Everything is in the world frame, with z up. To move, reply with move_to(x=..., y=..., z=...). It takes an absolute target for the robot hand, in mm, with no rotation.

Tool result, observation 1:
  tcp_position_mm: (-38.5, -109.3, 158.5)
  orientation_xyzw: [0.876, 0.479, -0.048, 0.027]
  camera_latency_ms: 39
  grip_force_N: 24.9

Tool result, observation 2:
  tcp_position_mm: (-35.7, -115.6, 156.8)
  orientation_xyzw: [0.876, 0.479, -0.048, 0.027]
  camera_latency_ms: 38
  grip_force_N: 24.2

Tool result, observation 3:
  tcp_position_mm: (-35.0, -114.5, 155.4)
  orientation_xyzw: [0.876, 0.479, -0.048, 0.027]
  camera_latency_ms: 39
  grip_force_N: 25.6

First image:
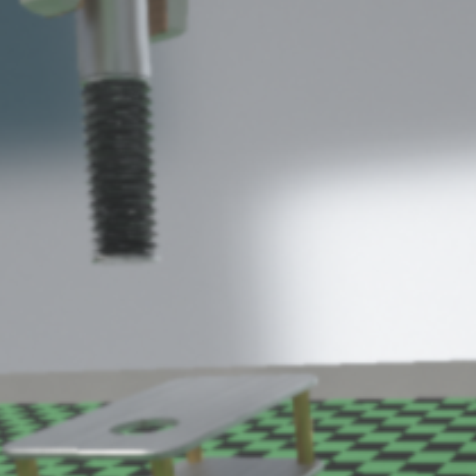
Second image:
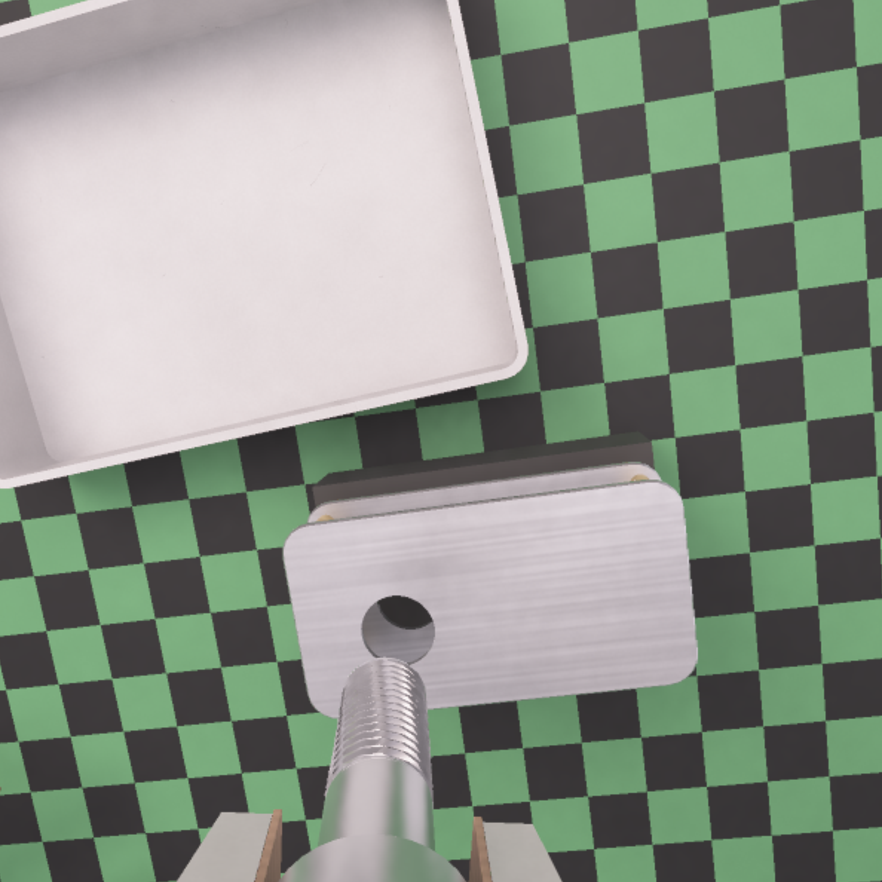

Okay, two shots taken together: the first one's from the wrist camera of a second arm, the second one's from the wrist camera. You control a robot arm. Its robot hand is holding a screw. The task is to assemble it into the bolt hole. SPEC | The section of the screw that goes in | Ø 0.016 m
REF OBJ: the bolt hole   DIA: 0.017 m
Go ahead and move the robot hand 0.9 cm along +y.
move_to(x=-35.0, y=-105.5, z=155.4)

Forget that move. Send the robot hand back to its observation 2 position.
move_to(x=-35.7, y=-115.6, z=156.8)
